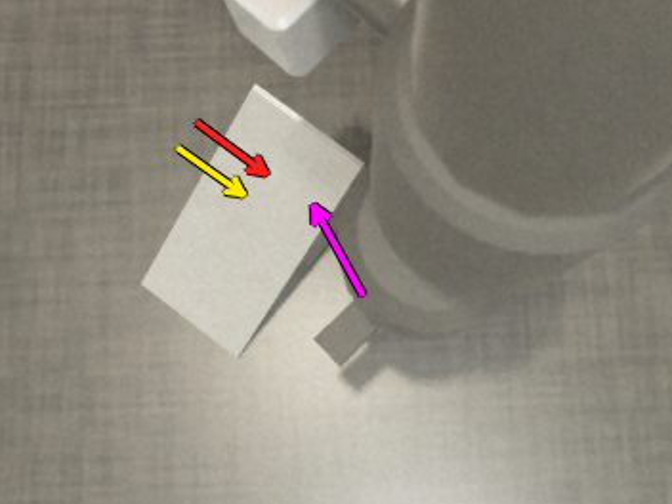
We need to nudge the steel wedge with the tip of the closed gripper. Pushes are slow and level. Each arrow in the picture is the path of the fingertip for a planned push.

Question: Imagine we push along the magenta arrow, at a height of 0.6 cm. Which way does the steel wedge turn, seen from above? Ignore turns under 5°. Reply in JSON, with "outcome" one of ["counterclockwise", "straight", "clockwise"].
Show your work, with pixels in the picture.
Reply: The push goes from (362, 294) to (314, 206).
In the picture, it goes mostly up.
The center of mass is at (268, 207). Projected to the push's height, it's at (271, 213).
The push's line passes right of the center of mass.
Pushing up, right of the center of mass, turns it counterclockwise.
Answer: {"outcome": "counterclockwise"}
